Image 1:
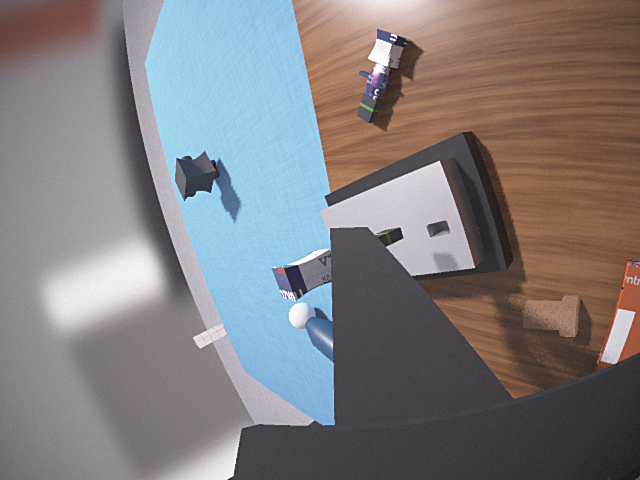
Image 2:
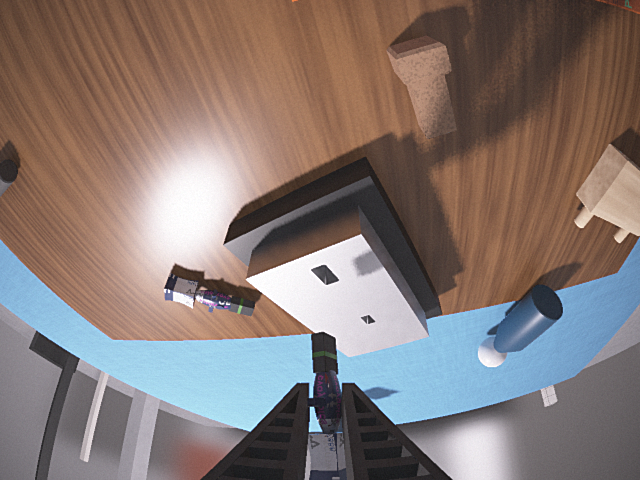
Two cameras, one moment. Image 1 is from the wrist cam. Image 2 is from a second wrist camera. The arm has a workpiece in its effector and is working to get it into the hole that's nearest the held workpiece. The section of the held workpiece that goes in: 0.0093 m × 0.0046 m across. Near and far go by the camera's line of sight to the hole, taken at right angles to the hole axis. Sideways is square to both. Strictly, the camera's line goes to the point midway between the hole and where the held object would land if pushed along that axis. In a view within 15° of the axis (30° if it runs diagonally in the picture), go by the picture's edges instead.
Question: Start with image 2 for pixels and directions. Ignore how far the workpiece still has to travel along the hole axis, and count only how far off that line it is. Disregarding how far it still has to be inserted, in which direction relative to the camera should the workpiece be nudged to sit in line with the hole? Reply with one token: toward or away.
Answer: toward

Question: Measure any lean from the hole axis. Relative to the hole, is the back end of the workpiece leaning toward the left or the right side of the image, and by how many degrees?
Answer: Toward the right side, 4.1 degrees

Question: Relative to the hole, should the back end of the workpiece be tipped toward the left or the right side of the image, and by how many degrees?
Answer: Toward the left side, 4.1 degrees

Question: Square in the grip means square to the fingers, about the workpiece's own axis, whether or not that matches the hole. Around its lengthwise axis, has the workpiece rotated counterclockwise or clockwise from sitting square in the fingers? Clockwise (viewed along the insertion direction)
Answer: counterclockwise

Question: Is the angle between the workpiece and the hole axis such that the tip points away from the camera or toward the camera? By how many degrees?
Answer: toward, 9.2 deg

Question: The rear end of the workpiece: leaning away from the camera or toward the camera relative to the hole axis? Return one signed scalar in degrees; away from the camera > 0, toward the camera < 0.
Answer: 9.2

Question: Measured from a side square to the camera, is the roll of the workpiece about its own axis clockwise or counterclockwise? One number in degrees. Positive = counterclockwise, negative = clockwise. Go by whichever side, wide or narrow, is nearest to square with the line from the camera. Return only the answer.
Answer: 27.2

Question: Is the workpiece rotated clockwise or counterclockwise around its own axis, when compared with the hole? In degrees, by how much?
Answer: clockwise, 1.8 deg
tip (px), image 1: [394, 233]
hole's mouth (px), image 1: [438, 229]
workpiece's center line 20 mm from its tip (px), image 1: [354, 251]
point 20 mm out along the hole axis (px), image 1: [413, 245]
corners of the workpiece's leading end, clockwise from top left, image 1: [385, 229], [400, 227], [403, 238], [389, 240]
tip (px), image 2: [323, 335]
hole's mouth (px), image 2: [325, 275]
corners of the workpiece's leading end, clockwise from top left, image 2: [311, 333], [323, 331], [335, 337], [324, 339]
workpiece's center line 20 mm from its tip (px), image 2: [327, 394]
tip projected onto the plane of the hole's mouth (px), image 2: [324, 292]
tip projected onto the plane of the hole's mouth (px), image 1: [417, 220]

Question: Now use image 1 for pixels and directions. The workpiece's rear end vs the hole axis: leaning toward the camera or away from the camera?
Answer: away

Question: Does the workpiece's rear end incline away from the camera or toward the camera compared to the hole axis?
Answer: away
